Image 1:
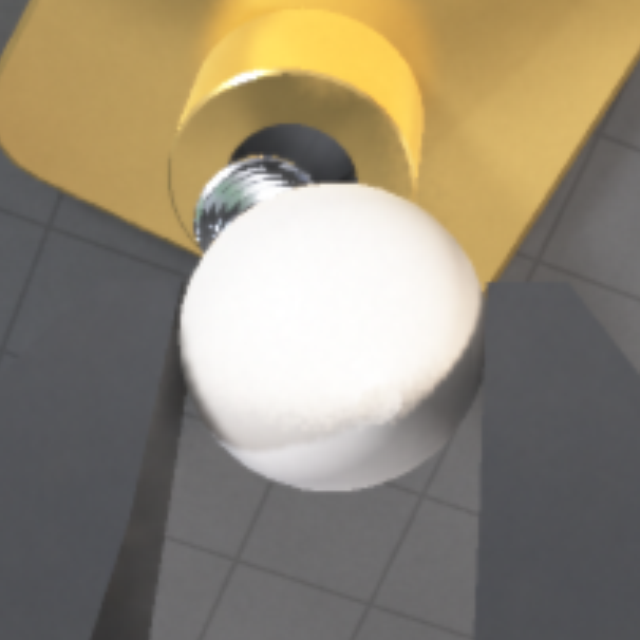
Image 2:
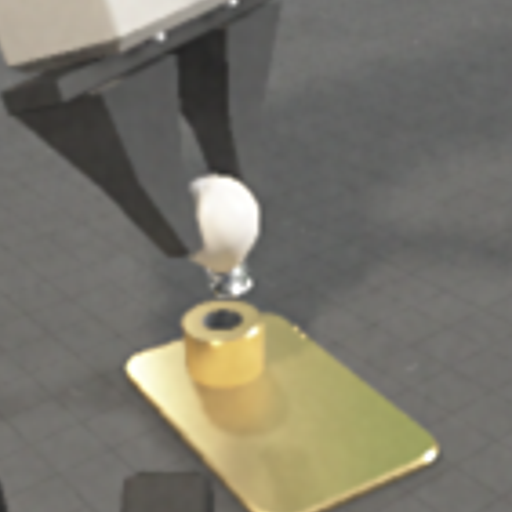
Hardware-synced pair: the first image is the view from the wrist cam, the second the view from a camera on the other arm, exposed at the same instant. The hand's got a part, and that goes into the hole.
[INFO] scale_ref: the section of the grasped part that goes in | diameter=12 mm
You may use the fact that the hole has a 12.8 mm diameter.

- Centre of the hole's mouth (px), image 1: (291, 183)
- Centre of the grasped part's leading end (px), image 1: (257, 214)
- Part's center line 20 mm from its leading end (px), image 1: (314, 302)
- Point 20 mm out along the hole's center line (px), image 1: (268, 283)
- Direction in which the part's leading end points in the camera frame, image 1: [-0.40, -0.32, 0.86]
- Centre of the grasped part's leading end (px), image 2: (230, 283)
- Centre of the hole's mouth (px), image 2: (222, 320)
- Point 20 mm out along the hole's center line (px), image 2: (218, 261)
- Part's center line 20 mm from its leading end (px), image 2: (218, 237)
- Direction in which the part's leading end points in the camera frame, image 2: [0.16, 0.63, 0.76]
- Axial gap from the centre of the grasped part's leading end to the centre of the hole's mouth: 12.2 mm
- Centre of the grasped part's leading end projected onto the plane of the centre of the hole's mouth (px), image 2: (233, 319)
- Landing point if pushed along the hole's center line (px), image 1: (272, 156)
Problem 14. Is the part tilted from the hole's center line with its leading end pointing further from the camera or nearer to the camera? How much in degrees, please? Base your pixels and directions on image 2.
Further, 19°
